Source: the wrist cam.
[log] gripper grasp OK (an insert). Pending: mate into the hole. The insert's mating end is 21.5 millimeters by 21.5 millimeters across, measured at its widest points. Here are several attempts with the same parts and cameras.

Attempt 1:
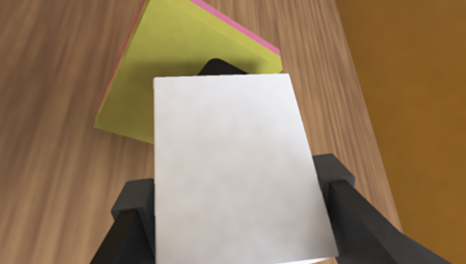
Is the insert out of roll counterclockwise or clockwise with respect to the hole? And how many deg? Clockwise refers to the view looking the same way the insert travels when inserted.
30 deg counterclockwise
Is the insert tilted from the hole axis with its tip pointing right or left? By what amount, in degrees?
5 deg left
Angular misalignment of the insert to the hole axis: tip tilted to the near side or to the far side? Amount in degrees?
3 deg to the near side
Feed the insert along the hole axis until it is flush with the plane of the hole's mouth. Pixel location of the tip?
[218, 74]

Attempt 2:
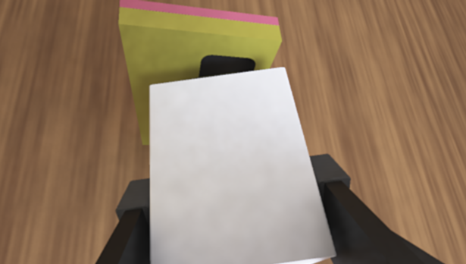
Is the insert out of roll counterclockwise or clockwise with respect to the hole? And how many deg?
14 deg counterclockwise
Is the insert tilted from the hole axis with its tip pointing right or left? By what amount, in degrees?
2 deg left
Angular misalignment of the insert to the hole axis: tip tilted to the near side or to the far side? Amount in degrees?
1 deg to the far side
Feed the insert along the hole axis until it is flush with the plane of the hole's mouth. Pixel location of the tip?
[218, 76]

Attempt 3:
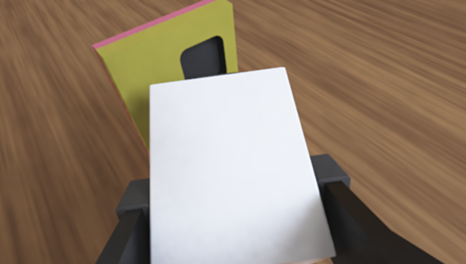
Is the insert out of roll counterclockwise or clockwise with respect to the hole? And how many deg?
3 deg counterclockwise
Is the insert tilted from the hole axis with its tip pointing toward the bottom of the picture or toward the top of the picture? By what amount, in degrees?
33 deg up
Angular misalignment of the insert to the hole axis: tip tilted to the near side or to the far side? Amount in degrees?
4 deg to the far side
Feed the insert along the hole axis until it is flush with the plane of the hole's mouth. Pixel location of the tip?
[195, 72]

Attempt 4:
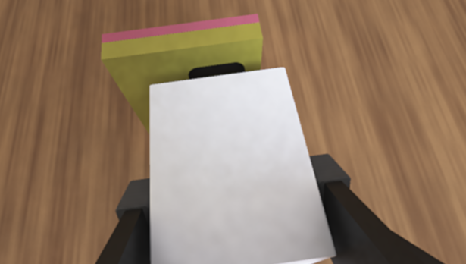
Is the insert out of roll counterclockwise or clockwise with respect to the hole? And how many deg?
0 deg
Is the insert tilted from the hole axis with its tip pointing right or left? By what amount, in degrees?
0 deg
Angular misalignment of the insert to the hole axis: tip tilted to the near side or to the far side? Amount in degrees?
0 deg
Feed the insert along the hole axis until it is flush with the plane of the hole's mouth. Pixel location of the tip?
[218, 84]

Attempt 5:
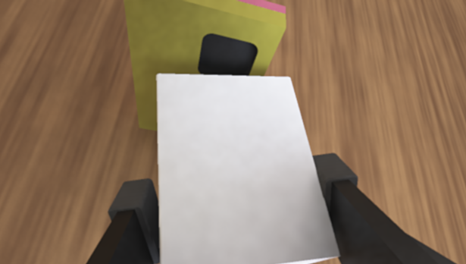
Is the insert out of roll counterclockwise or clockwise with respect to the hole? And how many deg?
3 deg counterclockwise
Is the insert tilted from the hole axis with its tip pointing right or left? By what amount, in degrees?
11 deg left
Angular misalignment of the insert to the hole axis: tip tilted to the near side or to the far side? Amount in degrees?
2 deg to the near side
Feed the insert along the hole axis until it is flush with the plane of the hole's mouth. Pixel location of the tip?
[221, 69]

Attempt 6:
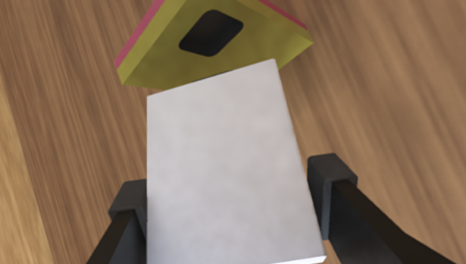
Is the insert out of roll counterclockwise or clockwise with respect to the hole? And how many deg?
31 deg clockwise
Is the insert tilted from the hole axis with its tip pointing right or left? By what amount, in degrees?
11 deg right
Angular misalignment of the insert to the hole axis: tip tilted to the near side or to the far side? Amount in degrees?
15 deg to the far side
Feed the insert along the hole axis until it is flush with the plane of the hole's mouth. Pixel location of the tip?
[201, 46]

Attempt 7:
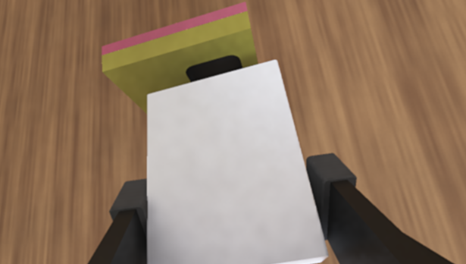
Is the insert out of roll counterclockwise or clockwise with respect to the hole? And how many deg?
0 deg
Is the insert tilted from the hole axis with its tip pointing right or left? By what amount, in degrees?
1 deg right
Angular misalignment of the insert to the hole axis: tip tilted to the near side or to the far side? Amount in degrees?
4 deg to the far side
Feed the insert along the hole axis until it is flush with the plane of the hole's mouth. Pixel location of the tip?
[217, 78]

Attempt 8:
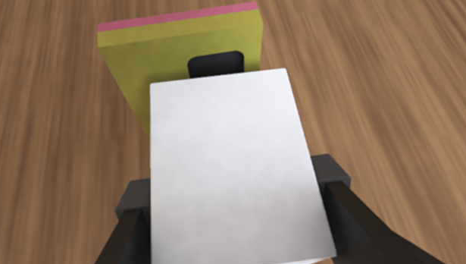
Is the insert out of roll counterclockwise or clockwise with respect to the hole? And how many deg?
0 deg
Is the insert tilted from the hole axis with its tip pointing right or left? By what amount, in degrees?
3 deg right
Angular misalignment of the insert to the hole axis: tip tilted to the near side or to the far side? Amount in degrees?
3 deg to the near side
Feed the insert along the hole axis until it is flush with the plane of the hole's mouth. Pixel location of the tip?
[217, 81]
